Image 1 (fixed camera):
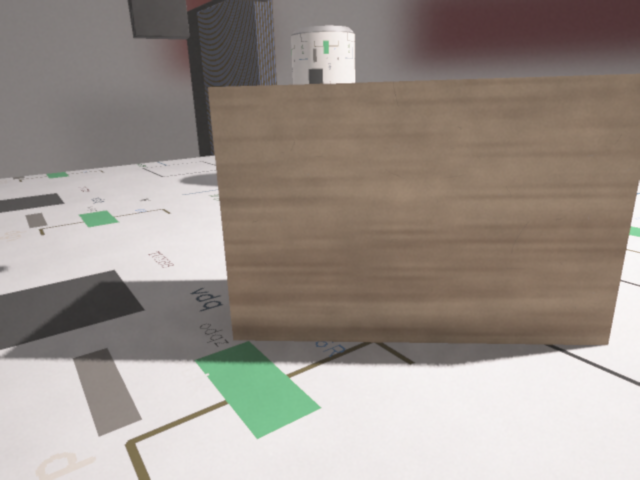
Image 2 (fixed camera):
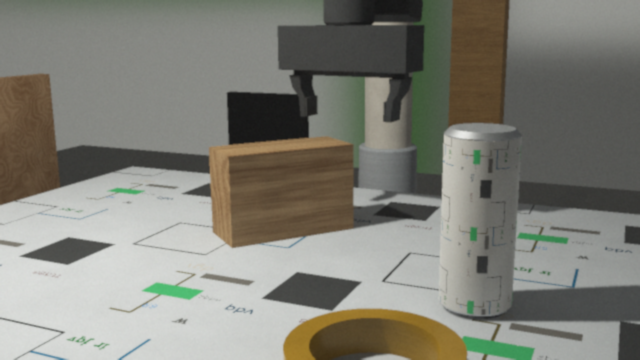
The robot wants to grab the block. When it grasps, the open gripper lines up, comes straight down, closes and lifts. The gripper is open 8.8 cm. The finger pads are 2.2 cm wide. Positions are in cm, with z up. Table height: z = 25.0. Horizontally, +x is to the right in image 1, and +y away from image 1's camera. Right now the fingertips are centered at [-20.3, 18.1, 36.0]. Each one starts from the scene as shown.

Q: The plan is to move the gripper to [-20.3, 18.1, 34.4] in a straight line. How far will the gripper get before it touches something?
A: All the way

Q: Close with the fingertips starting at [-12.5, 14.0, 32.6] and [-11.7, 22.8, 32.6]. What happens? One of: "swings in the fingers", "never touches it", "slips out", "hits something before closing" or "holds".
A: holds

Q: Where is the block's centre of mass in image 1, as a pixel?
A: [409, 202]

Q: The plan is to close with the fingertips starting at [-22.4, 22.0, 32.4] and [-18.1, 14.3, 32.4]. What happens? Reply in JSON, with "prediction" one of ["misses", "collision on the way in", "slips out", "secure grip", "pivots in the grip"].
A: {"prediction": "slips out"}

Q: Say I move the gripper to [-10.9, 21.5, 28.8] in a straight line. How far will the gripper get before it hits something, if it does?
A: About 3.7 cm

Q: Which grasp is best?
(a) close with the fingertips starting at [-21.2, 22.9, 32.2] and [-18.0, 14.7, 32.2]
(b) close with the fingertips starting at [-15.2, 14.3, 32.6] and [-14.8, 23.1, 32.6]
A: (b)

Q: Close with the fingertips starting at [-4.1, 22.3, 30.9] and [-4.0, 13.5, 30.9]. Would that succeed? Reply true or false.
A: false

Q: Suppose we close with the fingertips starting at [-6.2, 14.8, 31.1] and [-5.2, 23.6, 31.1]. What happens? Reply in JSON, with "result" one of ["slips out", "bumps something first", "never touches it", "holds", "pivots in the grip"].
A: {"result": "bumps something first"}

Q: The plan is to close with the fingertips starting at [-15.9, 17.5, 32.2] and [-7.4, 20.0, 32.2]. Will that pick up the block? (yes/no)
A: no

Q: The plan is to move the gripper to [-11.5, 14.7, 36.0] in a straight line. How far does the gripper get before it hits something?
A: All the way

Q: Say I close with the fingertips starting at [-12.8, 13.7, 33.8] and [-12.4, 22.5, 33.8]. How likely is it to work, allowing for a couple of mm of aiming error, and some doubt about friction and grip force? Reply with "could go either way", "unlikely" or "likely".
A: could go either way

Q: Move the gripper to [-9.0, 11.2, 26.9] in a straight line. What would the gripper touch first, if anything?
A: The block

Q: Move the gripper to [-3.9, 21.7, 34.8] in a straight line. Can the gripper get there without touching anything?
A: Yes
